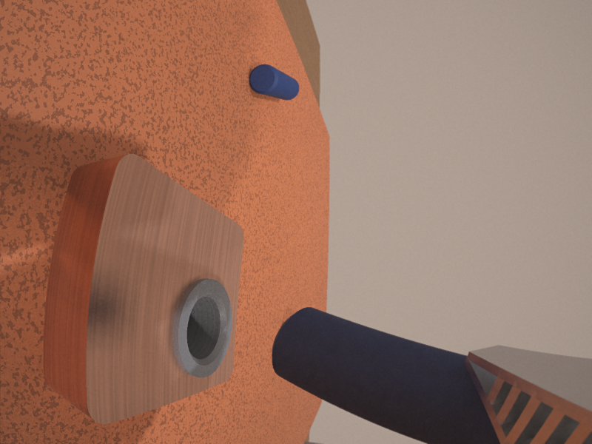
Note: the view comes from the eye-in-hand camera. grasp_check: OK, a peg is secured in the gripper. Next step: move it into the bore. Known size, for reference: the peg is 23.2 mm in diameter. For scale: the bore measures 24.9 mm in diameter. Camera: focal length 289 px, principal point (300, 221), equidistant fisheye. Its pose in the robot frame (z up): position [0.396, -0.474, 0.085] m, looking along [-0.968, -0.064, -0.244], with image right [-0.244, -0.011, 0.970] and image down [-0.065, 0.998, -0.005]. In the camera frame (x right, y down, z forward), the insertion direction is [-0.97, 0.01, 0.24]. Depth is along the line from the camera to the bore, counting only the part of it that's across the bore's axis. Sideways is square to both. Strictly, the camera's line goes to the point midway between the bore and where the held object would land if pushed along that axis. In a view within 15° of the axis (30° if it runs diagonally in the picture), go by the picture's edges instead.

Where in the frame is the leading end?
(293, 340)

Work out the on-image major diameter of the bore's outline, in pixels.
63 px

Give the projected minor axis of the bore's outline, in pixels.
33 px

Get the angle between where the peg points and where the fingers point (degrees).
51.4°

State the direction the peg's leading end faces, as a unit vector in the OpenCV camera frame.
[-0.78, -0.13, 0.61]

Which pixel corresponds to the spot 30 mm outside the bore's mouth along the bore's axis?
(284, 340)

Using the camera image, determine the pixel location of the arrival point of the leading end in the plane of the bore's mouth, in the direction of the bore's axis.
(192, 325)

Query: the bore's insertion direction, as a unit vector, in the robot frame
[0.00, 0.00, -1.00]

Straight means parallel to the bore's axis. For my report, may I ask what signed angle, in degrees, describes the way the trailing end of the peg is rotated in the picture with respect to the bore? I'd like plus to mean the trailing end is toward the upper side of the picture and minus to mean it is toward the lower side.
-17.0°

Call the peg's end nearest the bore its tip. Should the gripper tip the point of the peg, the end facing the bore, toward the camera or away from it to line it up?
Toward the camera

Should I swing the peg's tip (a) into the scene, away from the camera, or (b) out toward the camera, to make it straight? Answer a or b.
b

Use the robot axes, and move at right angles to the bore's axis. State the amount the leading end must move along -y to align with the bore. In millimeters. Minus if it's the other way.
-4

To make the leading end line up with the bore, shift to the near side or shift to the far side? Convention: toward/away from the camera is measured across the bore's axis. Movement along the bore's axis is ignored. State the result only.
Far side

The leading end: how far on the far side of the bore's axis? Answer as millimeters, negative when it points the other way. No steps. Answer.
-11

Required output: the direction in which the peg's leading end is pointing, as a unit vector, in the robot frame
[-0.39, -0.16, -0.91]

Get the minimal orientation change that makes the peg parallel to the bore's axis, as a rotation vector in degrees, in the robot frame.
[10, -23, 0]
